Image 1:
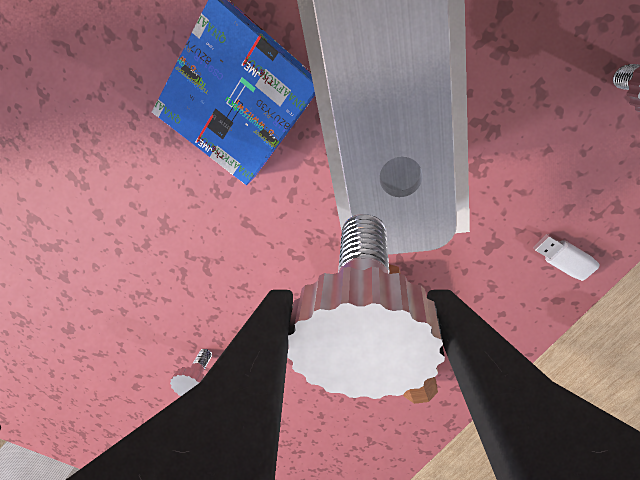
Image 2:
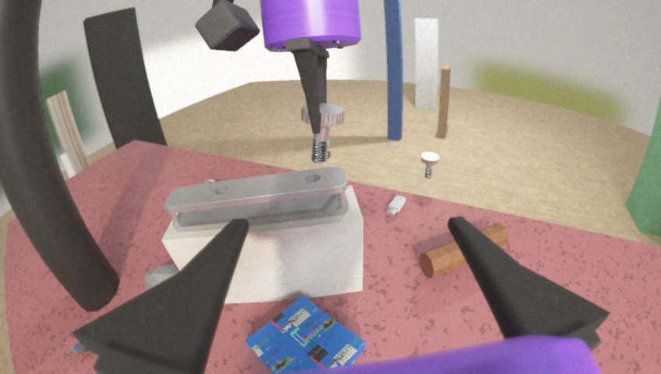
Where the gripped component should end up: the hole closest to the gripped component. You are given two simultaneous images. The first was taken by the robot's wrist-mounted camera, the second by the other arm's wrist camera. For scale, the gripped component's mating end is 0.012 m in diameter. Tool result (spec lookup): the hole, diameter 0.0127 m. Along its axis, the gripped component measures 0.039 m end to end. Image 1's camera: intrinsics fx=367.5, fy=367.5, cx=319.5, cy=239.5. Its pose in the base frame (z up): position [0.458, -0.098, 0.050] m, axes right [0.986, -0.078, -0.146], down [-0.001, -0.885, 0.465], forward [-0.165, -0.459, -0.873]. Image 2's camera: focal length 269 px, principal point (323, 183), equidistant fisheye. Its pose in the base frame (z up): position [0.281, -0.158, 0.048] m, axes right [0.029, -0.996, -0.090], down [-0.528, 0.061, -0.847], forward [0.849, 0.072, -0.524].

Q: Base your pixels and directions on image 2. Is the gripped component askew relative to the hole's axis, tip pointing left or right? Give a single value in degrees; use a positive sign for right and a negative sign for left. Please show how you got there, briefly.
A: Tip at (318, 160)
30 mm back along its center line: (322, 120)
If it were straight, that would be at (314, 120)
The difference has a component of 7.9 px right
At about 1.49 px/mm, that's 7.9 / 1.49 = 5.3 mm
Its back end leans asin(5.3 / 30) = 10° that way, so its tip points left
So: -10
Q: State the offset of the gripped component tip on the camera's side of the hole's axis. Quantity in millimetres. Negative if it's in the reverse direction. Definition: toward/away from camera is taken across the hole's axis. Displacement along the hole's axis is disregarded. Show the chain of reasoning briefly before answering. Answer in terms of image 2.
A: Image 2: tip at (318, 160), hole at (312, 178)
Image 1: tip at (363, 231), hole at (400, 177)
Let g be the gap along the axis, d the offset away from image 2's camera, and s the offset to the right in image 2
s ≈ 6.5 mm
In image 2 it looks 12.3 mm out along the axis: 0.86 g + 0.5 d - 0.01 s = 12.3
In image 1 it looks -11.4 mm across the axis (right is positive): 1.0 d - 0.05 s = -11.4
Solving: g = 20.8 mm, d = -11.1 mm
So: 11.1
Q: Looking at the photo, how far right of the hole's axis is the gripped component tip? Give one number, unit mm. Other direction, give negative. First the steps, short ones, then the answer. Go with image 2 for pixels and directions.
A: Tip at (318, 160), hole at (312, 178)
Gap along the axis ≈ 20.8 mm
Pushed straight in, it lands at (321, 184)
Its miss has a component of 8.3 px right
Scale that way ≈ 1.29 px/mm
Offset = 8.3 / 1.29 = 6.4 mm
So: 6.4
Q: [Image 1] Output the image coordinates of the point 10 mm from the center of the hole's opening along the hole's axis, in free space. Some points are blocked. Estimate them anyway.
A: (402, 188)
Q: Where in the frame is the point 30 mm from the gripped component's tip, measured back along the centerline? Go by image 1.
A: (363, 319)
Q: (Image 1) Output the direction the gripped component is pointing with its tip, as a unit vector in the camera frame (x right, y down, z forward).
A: [0.10, -0.61, 0.78]
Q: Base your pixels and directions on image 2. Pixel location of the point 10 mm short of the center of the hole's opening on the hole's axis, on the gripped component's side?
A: (311, 167)
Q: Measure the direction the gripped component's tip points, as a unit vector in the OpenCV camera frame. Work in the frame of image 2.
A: [-0.09, 0.86, 0.50]
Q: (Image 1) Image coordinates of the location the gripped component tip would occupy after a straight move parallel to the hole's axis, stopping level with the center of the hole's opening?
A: (366, 201)
